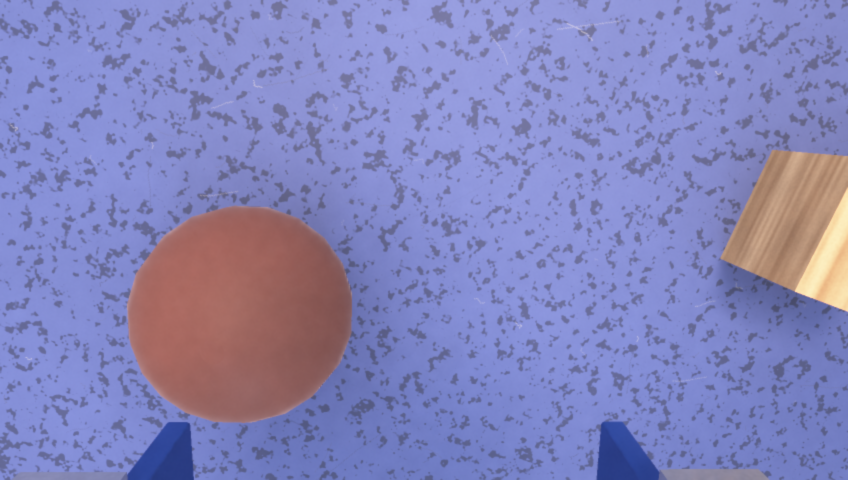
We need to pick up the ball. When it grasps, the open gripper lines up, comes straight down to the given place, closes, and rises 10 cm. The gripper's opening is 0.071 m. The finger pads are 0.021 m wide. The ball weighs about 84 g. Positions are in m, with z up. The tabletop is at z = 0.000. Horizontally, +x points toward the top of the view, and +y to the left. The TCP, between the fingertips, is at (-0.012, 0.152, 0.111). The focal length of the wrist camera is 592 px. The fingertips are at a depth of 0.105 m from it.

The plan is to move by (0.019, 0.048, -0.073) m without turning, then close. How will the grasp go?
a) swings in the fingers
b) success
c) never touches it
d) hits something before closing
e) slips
b

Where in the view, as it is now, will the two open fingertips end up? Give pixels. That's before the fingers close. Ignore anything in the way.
(108, 266) and (357, 268)

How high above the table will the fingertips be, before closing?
0.037 m
